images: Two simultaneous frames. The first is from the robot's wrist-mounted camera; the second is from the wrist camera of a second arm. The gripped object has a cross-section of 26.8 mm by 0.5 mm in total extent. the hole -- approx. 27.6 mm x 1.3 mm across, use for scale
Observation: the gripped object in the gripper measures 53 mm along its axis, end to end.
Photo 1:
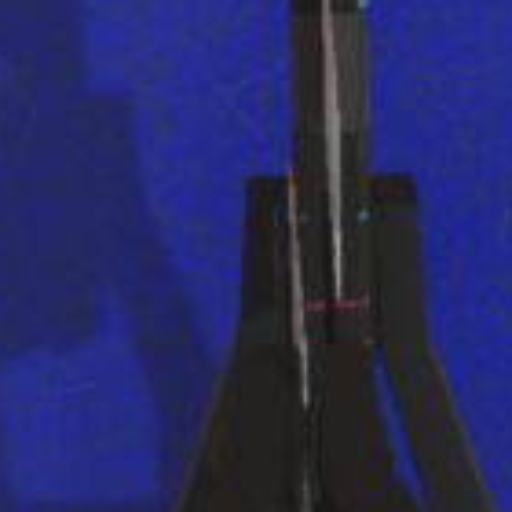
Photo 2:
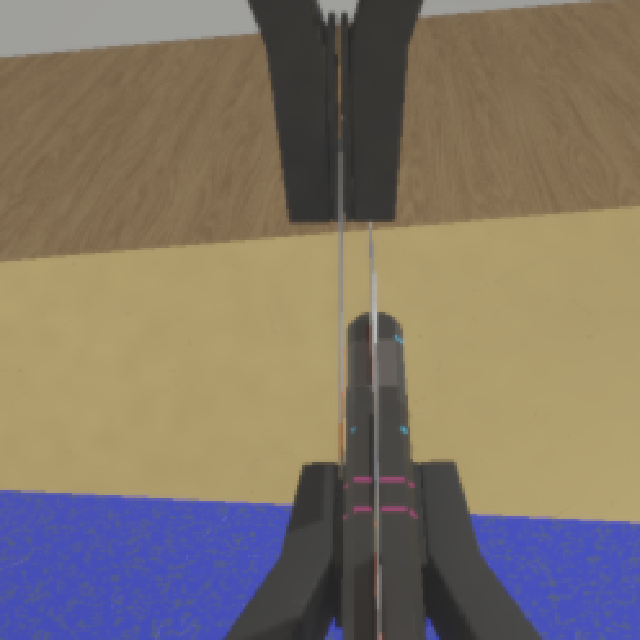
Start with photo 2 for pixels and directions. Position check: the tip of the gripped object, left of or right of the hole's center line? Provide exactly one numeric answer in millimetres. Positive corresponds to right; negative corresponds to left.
-5

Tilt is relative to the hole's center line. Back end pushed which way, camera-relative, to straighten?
Toward the camera.

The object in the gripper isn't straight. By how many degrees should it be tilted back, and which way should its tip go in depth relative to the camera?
2°, tip away from the camera

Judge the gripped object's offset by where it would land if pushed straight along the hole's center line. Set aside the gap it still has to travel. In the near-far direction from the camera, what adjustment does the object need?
Move it nearer the camera.

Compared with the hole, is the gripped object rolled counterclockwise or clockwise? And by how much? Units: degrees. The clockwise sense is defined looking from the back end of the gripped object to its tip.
0°

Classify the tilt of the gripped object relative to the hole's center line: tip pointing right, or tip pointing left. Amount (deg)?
Left, 1°

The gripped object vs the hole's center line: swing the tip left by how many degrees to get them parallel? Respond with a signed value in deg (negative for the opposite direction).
-1
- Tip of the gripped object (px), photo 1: [291, 238]
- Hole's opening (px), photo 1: [329, 272]
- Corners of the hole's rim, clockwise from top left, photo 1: [323, 191], [332, 191], [334, 349], [326, 349]
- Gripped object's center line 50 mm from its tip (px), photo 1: [305, 425]
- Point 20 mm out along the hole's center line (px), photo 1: [333, 344]
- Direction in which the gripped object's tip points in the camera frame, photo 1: [-0.02, -0.37, 0.93]
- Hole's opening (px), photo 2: [374, 458]
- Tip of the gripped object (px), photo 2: [341, 434]
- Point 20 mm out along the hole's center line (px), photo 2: [373, 352]
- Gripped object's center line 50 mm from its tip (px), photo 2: [341, 149]
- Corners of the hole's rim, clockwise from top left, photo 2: [369, 414], [377, 414], [380, 510], [371, 510]
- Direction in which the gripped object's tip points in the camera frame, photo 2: [-0.01, 0.92, 0.40]
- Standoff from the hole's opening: 1 mm
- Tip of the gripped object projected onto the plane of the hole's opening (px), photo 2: [342, 437]
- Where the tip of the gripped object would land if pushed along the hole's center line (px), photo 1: [291, 236]
